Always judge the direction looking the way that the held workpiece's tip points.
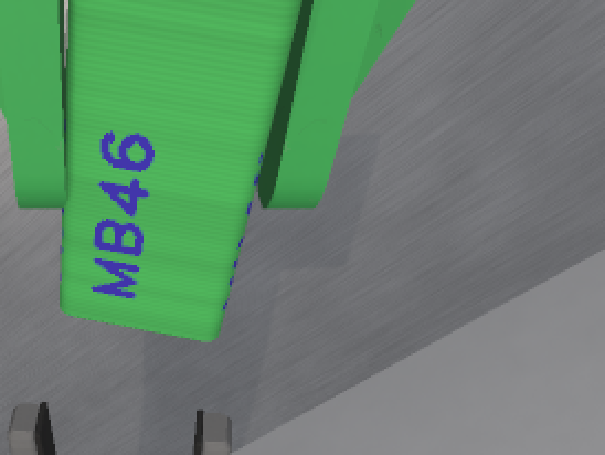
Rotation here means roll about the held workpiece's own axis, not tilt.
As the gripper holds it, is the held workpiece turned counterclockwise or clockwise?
Clockwise

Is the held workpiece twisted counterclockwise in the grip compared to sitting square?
No

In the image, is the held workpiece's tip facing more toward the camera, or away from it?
Away
